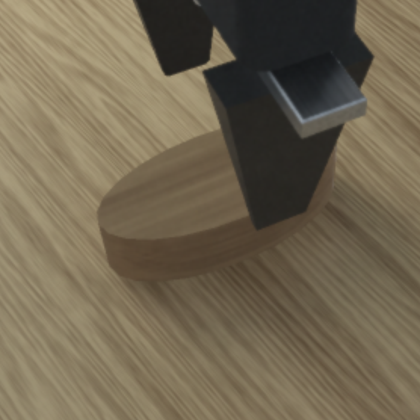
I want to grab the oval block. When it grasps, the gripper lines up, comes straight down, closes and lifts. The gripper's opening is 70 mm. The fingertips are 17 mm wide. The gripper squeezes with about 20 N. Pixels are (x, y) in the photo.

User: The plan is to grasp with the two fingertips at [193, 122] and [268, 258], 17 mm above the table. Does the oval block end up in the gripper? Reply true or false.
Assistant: true
